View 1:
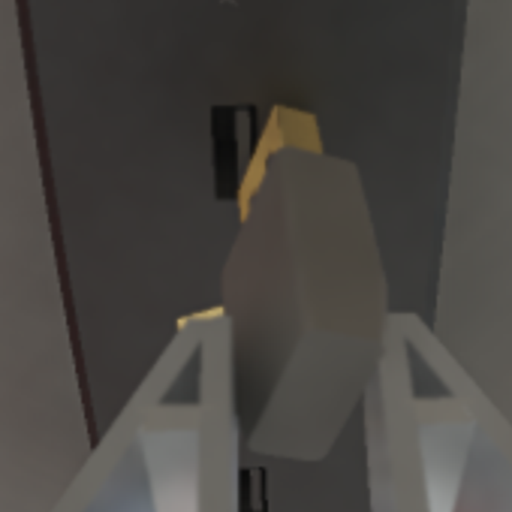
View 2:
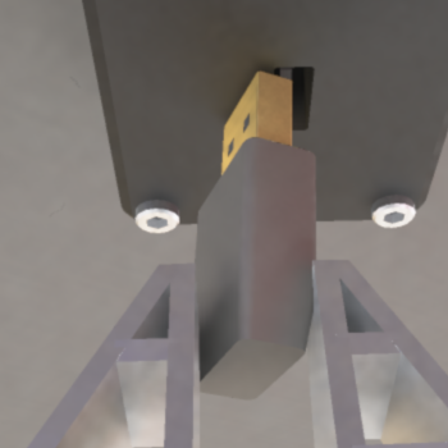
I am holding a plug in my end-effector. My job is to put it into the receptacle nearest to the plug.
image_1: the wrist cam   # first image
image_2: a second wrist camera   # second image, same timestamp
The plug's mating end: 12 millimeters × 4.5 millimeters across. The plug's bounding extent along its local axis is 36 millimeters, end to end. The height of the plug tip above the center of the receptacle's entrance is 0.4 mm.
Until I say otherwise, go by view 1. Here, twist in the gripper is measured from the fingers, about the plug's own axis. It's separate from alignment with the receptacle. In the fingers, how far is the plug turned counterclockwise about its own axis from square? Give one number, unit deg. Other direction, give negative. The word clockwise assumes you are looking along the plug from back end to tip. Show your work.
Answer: Across its tip, its midline runs from [256, 149] to [295, 159]
Square in the fingers, that would run from [254, 155] to [296, 153]
So it's rolled about 21° clockwise
So: -21

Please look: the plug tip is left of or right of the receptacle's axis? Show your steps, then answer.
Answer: Tip at [275, 154], receptacle at [235, 154]
Gap along the axis ≈ 0.4 mm
Pushed straight in, it lands at [275, 152]
Its miss has a component of 40.4 px right
Scale that way ≈ 9.33 px/mm
Offset = 40.4 / 9.33 = 4.3 mm
So: Right

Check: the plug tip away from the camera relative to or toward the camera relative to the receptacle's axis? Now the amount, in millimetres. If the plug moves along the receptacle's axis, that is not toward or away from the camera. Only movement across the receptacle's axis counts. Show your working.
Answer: View 1: tip at [275, 154], receptacle at [235, 154]
View 2: tip at [257, 103], receptacle at [291, 100]
Let g be the gap along the axis, d the offset away from view 1's camera, and s the offset to the right in view 1
s ≈ 4.3 mm
In view 1 it looks 0.0 mm out along the axis: 0.56 g + 0.83 d - 0.03 s = 0.0
In view 2 it looks 0.1 mm out along the axis: 0.77 g - 0.63 d - 0.07 s = 0.1
Solving: g = 0.4 mm, d = -0.1 mm
So: Toward, 0.1 mm

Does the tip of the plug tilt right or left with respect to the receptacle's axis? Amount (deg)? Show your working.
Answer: Tip at [275, 154]
30 mm back along its center line: [306, 351]
If it were straight, that would be at [283, 351]
The difference has a component of 23.2 px right
At about 11.65 px/mm, that's 23.2 / 11.65 = 2.0 mm
Its back end leans asin(2.0 / 30) = 4° that way, so its tip points left
So: Left, 4°

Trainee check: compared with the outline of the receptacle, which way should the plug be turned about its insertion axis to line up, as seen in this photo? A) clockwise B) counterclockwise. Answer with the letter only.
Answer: B

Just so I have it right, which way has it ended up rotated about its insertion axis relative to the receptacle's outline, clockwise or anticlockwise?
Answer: Clockwise
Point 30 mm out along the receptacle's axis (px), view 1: [233, 350]
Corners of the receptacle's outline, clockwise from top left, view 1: [210, 105], [257, 104], [259, 200], [214, 201]
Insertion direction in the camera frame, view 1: [-0.06, -0.63, 0.78]
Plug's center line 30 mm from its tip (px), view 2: [249, 321]
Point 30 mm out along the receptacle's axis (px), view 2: [308, 317]
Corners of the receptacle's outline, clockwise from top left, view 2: [273, 67], [314, 66], [308, 130], [270, 130]
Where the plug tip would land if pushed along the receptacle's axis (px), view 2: [257, 101]

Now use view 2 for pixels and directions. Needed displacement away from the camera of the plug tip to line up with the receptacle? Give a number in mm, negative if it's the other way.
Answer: 0.2
